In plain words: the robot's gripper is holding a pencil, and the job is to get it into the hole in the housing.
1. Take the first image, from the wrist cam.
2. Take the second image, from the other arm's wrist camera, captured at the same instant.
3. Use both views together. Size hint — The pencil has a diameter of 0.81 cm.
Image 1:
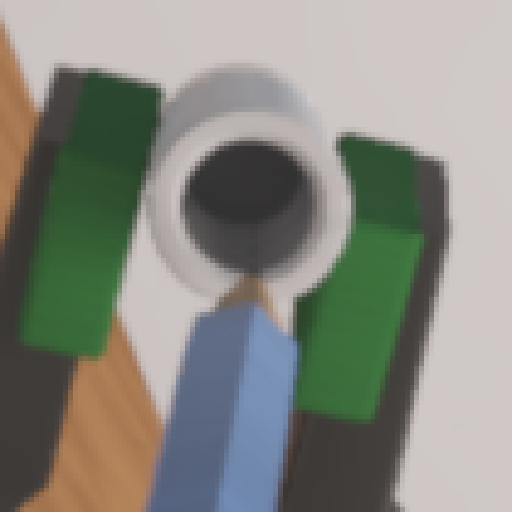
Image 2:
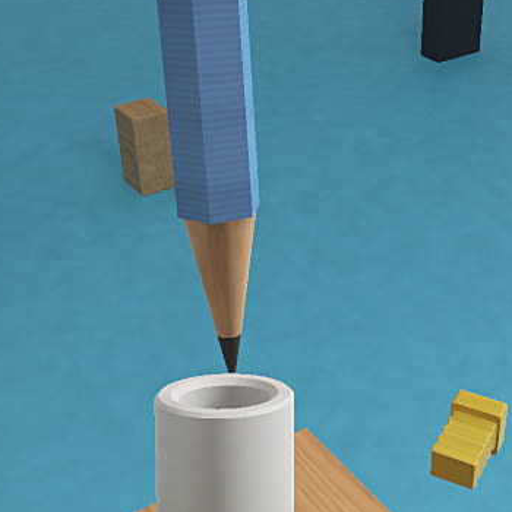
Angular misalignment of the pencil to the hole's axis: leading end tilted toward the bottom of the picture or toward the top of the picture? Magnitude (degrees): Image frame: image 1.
11° up

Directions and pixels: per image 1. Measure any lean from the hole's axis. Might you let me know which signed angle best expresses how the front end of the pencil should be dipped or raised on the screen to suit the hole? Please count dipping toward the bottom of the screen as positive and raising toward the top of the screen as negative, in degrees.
+11°

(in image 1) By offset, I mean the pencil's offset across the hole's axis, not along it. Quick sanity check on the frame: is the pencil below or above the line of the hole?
Below

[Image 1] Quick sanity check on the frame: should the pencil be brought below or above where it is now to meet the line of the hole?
Above

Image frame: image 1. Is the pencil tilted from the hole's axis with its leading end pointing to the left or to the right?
right

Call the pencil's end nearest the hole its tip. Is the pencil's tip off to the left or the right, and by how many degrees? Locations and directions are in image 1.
The right, 5°
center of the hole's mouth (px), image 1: x=249, y=207
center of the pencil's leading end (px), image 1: x=254, y=270
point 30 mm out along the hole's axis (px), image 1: x=257, y=269
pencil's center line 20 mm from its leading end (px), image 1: x=234, y=374
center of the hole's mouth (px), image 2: x=225, y=392
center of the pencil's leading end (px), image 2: x=231, y=371
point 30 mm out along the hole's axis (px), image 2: x=222, y=105
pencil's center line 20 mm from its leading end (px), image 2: x=216, y=180
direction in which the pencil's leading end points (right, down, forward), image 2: [0.03, 0.94, 0.34]
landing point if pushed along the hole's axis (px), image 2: x=232, y=403
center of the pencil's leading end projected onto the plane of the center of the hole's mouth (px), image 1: x=253, y=263

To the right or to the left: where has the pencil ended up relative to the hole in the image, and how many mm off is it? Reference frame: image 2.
To the right, 1 mm
